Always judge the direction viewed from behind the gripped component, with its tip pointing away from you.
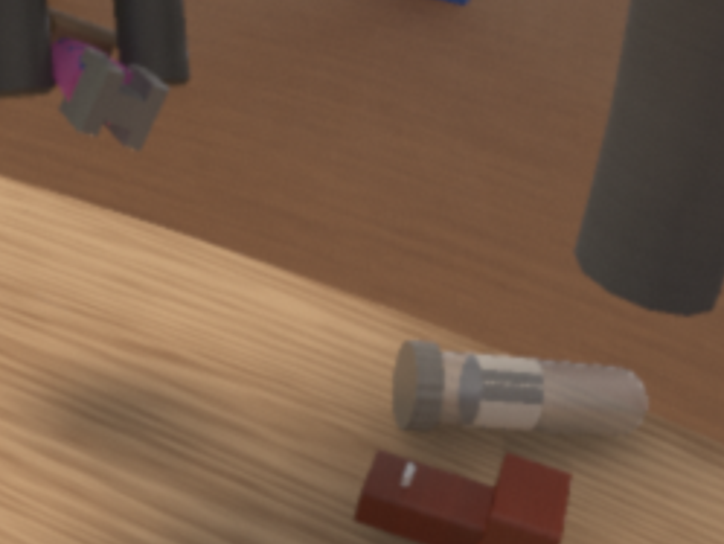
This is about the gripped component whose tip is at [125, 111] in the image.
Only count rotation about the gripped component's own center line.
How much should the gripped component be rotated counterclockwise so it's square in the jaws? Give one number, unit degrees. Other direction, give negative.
-22.6
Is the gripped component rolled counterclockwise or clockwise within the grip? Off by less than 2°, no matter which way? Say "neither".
Counterclockwise
